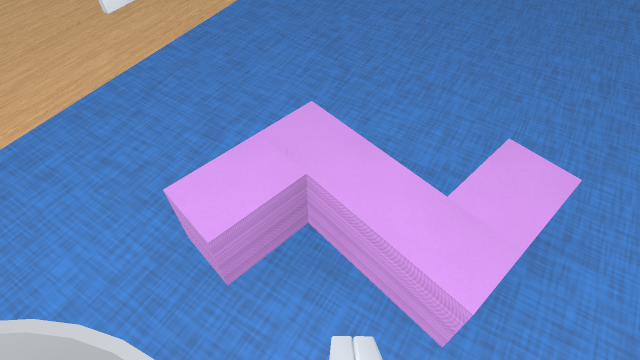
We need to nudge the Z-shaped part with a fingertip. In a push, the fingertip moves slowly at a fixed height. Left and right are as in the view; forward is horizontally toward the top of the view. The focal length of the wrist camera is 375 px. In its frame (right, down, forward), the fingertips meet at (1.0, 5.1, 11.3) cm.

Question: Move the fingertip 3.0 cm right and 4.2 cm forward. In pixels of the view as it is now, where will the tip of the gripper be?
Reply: (428, 229)

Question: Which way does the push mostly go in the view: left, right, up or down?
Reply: up

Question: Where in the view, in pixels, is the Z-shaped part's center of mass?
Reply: (370, 211)

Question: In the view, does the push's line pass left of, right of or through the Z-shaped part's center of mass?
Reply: Right of it

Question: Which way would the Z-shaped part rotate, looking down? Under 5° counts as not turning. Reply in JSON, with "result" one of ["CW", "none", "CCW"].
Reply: {"result": "CCW"}

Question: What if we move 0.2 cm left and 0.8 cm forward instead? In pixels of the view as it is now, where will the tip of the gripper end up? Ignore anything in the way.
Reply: (345, 323)

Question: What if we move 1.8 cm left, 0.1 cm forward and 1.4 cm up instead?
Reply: (289, 334)
